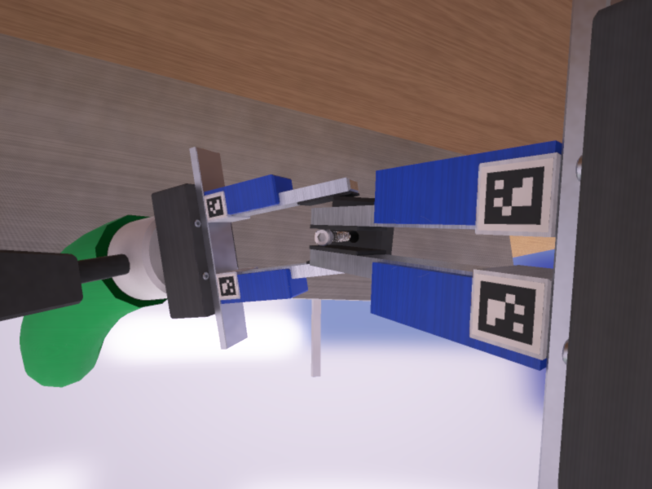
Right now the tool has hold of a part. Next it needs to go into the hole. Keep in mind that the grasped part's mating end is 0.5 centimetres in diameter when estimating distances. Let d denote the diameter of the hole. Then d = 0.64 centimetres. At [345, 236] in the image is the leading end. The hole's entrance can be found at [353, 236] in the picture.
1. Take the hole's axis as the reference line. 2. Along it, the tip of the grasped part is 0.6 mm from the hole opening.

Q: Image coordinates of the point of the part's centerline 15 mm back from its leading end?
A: [334, 236]

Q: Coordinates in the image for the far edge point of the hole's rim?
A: [348, 237]

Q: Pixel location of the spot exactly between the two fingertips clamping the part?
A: [323, 236]

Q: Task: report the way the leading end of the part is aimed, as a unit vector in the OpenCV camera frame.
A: [0.42, -0.04, 0.91]

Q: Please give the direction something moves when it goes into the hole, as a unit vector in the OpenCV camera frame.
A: [0.51, -0.05, 0.86]

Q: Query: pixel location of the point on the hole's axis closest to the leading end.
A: [352, 236]

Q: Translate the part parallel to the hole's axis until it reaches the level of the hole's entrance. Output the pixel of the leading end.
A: [346, 236]

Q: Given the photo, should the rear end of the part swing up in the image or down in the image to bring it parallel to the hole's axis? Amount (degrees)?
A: 0.5° down

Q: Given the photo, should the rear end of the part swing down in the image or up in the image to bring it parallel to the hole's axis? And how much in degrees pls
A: 0.5° down

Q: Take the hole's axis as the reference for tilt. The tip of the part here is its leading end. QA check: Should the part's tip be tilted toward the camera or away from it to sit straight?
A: The tip should be tilted 6.1° toward the camera.

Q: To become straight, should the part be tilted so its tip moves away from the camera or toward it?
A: It should be tilted so its tip moves toward the camera.

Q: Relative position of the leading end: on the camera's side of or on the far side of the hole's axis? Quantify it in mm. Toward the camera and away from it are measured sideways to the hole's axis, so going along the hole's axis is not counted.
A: 4.1 mm to the far side

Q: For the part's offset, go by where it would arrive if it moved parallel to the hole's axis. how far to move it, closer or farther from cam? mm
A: closer, 4.1 mm

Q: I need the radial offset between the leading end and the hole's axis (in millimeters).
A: 4.1
